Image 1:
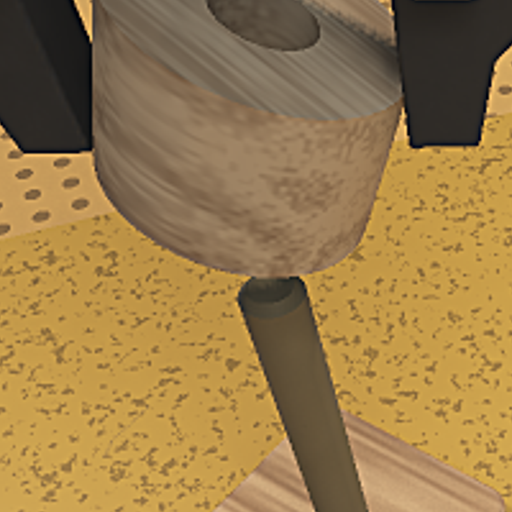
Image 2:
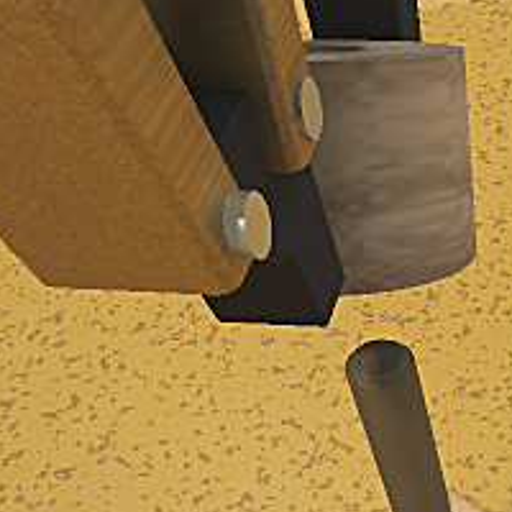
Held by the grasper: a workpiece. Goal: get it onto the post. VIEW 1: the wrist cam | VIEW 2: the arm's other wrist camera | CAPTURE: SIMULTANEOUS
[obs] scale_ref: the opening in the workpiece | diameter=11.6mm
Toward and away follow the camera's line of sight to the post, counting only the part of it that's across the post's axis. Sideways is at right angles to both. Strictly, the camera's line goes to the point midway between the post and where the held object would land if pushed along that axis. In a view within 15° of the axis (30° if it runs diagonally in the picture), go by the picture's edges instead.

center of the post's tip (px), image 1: (269, 286)
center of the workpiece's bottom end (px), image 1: (238, 182)
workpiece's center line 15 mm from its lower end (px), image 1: (255, 69)
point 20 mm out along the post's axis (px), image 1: (226, 154)
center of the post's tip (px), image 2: (377, 356)
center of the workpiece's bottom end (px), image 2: (342, 257)
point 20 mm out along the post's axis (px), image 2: (339, 225)
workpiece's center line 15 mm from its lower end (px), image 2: (321, 115)
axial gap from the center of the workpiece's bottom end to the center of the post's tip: 15.7 mm
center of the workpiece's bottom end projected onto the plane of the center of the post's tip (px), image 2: (371, 356)
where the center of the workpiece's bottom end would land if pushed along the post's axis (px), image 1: (270, 282)

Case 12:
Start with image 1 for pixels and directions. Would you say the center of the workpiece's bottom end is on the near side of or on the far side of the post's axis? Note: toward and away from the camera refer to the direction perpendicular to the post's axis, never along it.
far side

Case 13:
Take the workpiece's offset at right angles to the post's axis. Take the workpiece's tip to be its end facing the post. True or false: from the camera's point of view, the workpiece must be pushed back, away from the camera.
False

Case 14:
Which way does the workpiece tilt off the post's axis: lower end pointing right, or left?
left

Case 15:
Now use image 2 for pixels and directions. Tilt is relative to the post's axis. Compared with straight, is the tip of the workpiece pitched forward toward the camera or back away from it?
The tip is pitched forward toward the camera.

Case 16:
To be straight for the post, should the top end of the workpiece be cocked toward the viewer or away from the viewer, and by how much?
Toward the viewer, 21°
